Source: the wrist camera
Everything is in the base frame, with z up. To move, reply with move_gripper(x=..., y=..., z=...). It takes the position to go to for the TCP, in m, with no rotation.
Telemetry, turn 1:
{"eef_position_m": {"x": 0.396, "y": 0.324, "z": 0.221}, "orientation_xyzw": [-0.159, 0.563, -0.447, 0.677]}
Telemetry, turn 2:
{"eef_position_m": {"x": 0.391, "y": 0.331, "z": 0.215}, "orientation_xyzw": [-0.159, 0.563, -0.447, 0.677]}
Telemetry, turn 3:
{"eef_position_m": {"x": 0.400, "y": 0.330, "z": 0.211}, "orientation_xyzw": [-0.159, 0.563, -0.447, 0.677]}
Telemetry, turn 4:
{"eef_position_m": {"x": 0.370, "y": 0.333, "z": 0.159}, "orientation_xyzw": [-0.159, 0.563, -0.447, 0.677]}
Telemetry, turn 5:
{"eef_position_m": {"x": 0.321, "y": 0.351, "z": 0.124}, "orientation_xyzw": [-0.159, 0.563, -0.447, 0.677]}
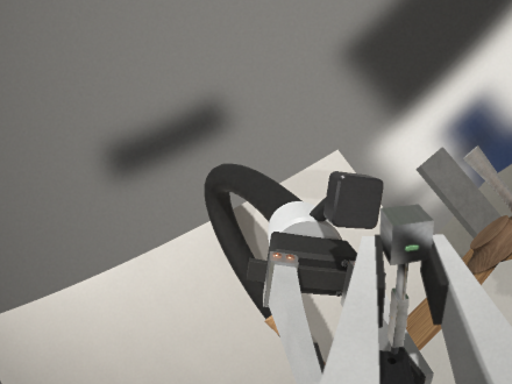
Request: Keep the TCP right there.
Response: move_gripper(x=0.321, y=0.351, z=0.124)
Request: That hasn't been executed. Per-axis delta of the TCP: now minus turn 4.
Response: {"x": -0.049, "y": 0.018, "z": -0.035}
